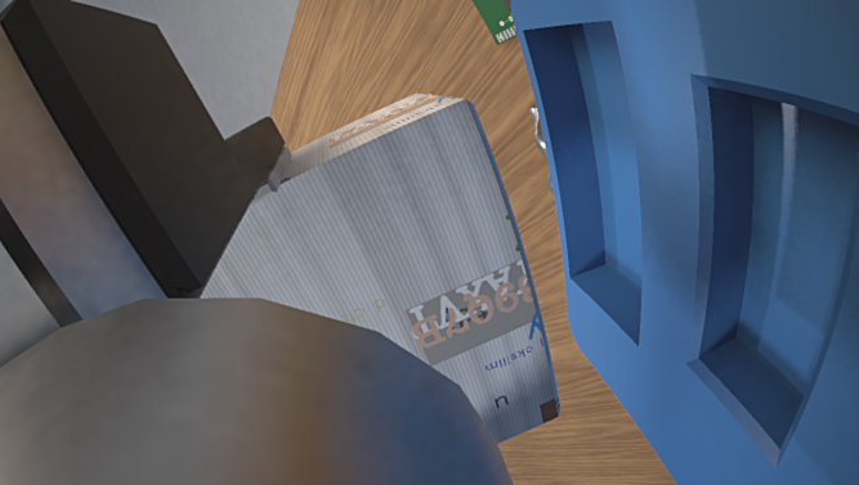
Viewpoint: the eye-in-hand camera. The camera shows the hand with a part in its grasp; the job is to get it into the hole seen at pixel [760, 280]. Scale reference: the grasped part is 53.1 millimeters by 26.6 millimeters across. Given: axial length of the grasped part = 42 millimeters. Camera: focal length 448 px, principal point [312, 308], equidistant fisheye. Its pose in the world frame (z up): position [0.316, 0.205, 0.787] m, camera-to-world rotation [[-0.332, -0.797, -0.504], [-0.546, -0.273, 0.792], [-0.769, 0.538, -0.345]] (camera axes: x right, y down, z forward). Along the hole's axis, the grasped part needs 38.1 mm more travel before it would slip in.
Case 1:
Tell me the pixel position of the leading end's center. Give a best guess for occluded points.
[502, 250]

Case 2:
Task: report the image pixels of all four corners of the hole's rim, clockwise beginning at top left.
[699, 87], [853, 128], [773, 454], [691, 361]

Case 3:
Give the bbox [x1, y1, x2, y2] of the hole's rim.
[691, 87, 853, 454]

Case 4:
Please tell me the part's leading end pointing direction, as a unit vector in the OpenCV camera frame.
[0.89, -0.40, -0.23]

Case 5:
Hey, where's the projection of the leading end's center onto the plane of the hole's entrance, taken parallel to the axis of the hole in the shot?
[677, 190]

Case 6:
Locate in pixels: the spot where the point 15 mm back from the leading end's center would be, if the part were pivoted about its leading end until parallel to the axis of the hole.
[415, 280]

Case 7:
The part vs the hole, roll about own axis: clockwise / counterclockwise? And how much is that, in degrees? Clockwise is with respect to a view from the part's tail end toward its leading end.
1° counterclockwise

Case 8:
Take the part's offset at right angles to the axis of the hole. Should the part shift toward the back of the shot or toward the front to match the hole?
Toward the front

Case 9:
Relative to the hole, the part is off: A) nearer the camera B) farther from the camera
B

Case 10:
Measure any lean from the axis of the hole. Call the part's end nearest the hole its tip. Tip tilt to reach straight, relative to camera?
4° away from the camera.

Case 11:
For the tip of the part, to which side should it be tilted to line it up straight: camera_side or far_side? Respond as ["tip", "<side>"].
["tip", "far_side"]

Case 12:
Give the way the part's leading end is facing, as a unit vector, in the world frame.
[0.14, -0.56, -0.82]

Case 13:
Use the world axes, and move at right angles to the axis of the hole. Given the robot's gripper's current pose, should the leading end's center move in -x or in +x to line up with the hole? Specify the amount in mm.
6.4 mm -x

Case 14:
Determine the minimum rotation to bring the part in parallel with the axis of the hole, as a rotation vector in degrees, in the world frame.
[0, 5, -3]

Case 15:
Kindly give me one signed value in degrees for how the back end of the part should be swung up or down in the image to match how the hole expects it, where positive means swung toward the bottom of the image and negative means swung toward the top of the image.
-5°
